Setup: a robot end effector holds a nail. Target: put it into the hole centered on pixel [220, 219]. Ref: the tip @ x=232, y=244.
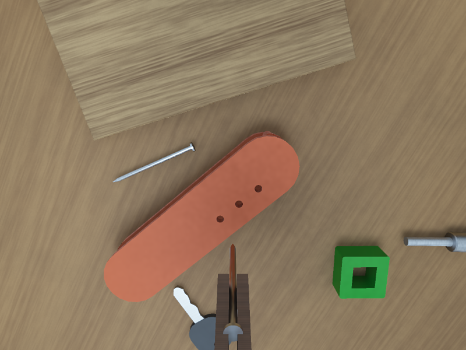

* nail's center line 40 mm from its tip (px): x=232, y=310
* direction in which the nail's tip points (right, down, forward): [0.00, -0.29, 0.96]
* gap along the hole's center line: 26 mm
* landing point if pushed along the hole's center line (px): x=232, y=221

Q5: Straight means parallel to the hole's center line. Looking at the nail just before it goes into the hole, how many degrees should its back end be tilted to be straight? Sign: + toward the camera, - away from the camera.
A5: +3.3°

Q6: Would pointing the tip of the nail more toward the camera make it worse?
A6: Yes

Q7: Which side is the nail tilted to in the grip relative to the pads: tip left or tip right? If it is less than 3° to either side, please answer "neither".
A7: neither

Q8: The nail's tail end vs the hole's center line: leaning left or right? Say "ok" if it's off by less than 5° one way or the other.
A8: ok
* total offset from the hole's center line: 6 mm
